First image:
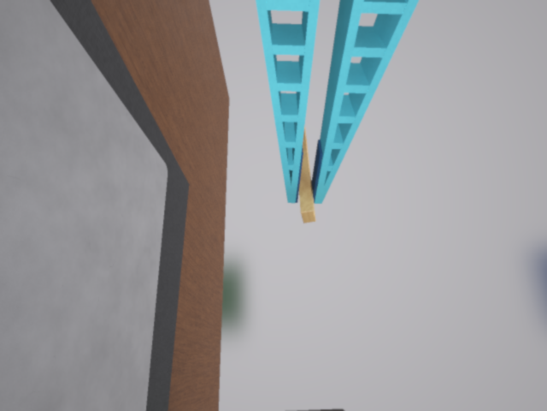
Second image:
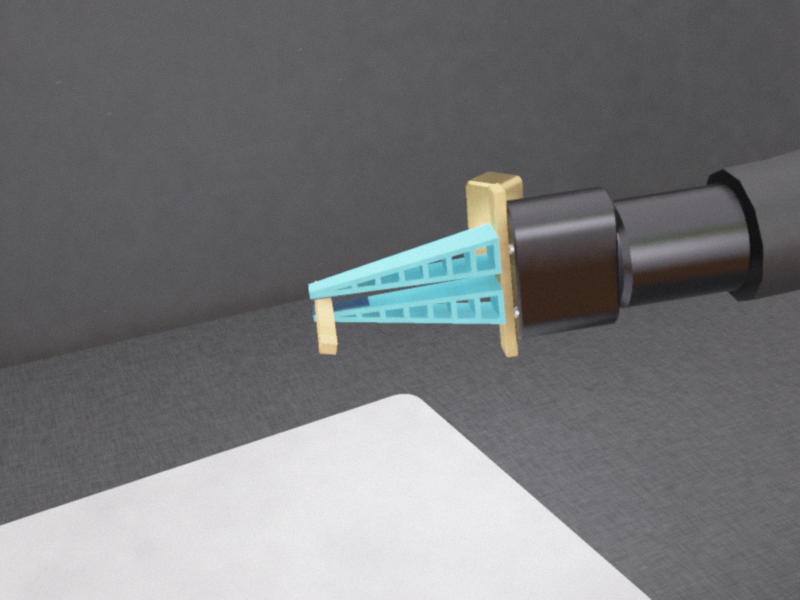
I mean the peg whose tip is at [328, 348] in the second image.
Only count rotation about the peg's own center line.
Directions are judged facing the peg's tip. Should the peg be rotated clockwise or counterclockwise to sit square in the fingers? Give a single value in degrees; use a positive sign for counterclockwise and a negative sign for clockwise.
+15.4

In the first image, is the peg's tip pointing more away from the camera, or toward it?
Away
